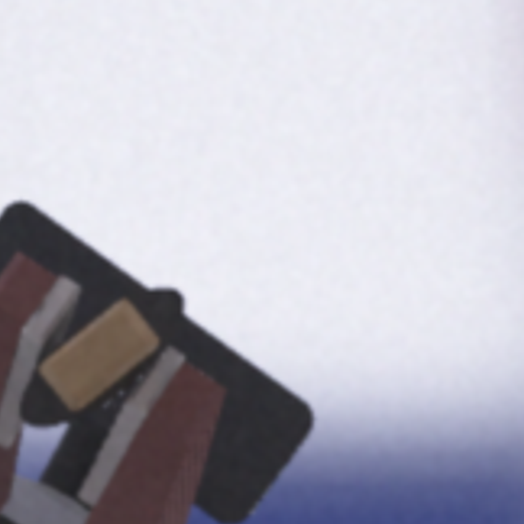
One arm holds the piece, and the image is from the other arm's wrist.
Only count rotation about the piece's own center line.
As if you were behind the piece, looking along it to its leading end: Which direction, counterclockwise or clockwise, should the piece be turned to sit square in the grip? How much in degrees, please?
18 deg clockwise

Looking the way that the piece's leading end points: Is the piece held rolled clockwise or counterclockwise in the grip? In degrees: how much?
18 deg counterclockwise

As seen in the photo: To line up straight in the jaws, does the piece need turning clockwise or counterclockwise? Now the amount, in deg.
18 deg counterclockwise

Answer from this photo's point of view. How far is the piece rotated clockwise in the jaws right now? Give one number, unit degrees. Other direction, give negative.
18

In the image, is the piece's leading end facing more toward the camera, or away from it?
toward
